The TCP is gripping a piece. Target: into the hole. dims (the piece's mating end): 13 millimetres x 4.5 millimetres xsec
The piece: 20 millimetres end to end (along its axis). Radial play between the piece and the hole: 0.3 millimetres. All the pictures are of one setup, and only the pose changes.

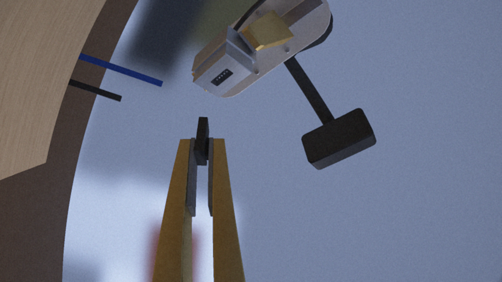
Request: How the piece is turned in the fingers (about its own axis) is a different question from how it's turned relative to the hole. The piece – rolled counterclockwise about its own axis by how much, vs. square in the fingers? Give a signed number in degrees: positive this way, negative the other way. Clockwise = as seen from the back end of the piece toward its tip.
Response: 0
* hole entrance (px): (221, 77)
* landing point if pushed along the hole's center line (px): (208, 93)
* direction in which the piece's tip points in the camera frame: [-0.01, -0.84, 0.54]

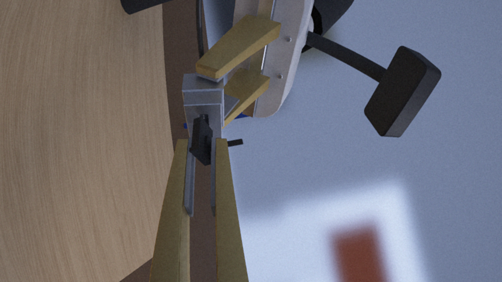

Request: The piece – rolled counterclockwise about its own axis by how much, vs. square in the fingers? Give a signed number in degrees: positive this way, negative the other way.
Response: +25
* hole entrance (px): (204, 122)
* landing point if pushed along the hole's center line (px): (203, 120)
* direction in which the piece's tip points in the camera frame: [-0.07, -0.81, 0.58]

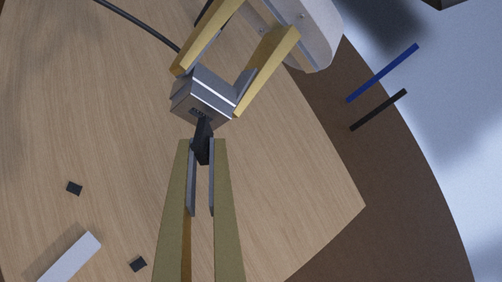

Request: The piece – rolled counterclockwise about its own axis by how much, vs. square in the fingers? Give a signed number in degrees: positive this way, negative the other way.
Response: +14
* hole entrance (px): (200, 115)
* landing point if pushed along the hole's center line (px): (207, 119)
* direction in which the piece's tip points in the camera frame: [0.03, -0.76, 0.65]

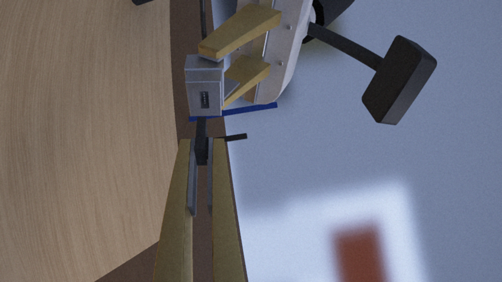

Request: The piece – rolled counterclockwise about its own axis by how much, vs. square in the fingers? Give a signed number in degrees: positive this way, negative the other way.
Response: 0
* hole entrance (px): (204, 100)
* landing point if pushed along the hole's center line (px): (204, 100)
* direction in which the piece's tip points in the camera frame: [-0.07, -0.81, 0.58]

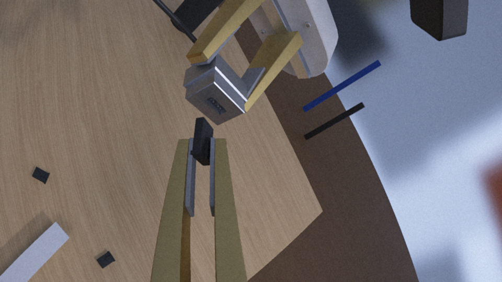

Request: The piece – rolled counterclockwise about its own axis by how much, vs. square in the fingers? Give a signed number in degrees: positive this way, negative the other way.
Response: +19
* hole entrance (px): (215, 106)
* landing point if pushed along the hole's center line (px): (205, 110)
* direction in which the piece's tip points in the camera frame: [0.00, -0.90, 0.44]
